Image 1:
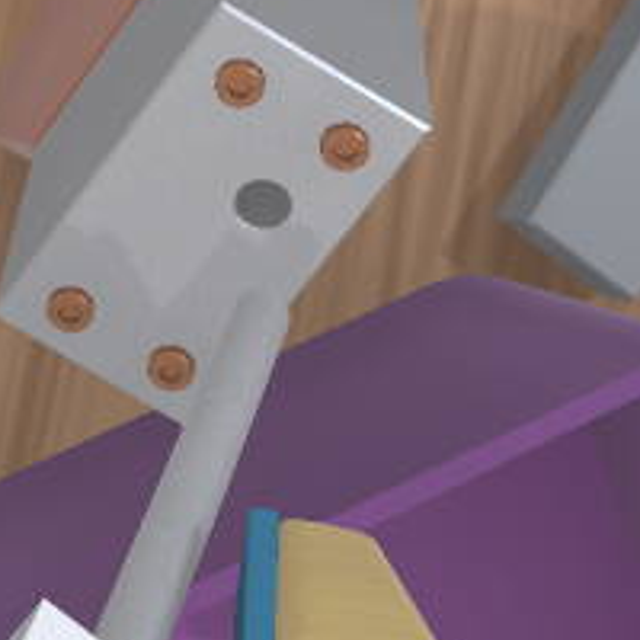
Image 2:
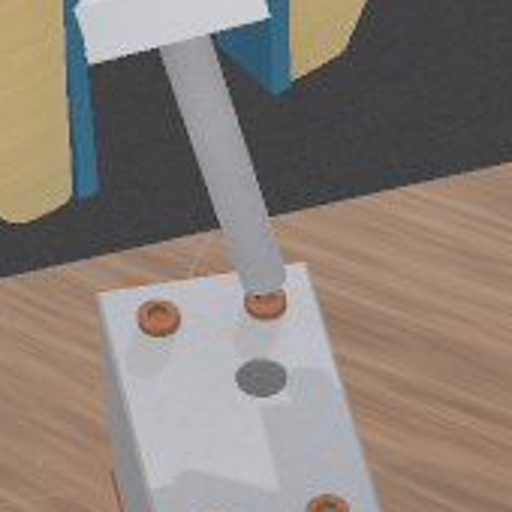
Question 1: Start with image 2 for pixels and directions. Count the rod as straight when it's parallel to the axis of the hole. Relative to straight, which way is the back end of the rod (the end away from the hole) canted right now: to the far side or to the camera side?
Camera side

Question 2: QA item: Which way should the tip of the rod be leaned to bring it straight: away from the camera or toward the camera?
The tip should be leaned 7° toward the camera.

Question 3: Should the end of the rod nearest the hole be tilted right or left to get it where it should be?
left

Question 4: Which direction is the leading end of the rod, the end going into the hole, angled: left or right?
right

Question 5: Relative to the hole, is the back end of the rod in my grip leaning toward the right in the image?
No
